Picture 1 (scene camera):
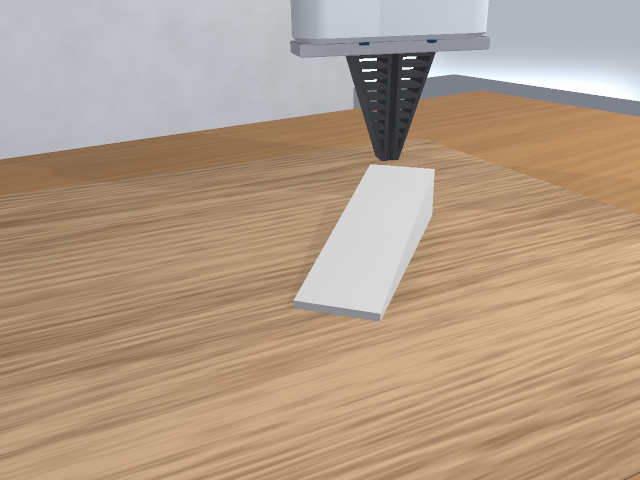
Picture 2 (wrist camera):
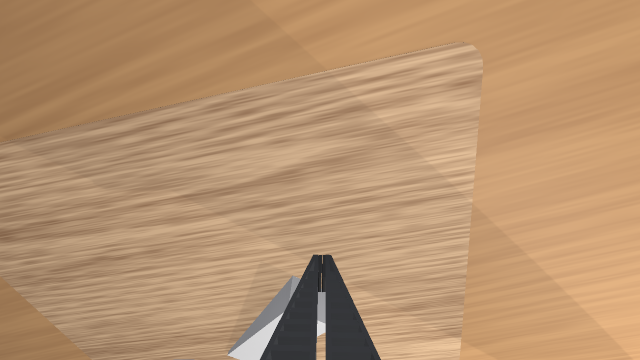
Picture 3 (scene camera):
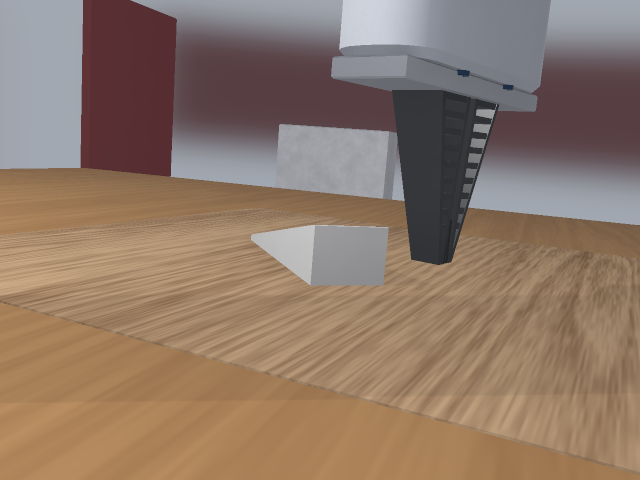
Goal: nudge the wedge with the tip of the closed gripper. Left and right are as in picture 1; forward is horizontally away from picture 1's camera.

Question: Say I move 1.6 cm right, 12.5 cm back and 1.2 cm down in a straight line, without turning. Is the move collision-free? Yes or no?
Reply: No
